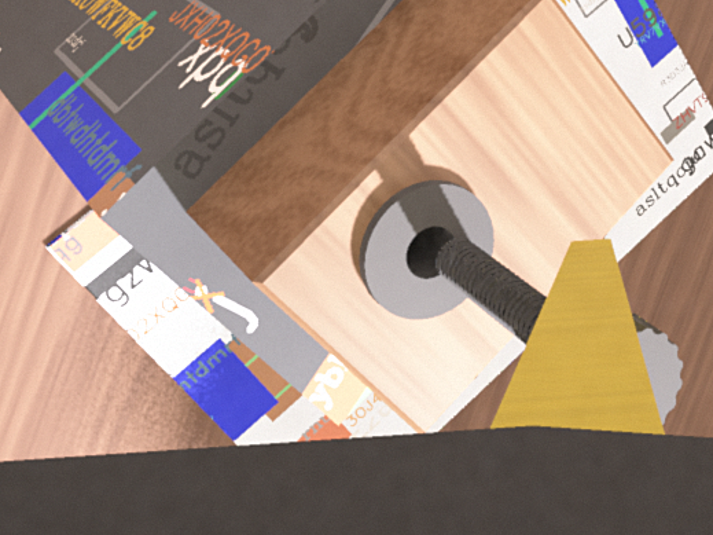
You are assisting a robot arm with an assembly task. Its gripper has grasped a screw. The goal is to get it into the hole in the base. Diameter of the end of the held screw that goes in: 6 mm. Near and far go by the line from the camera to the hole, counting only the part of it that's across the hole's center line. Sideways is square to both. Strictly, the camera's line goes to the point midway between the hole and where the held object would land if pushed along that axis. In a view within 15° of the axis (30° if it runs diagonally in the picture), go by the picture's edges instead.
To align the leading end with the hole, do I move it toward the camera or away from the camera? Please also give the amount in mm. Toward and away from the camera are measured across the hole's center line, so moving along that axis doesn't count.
Toward, 3.4 mm
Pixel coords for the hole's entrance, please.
(431, 252)
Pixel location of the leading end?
(455, 258)
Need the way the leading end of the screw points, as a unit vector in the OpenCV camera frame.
[-0.55, -0.26, 0.79]
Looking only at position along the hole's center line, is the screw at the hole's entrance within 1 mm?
Yes
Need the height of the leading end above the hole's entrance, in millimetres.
0.2 mm
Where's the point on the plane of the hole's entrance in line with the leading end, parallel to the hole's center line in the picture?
(454, 257)
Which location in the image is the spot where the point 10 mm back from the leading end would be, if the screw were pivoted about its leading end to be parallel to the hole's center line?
(492, 286)
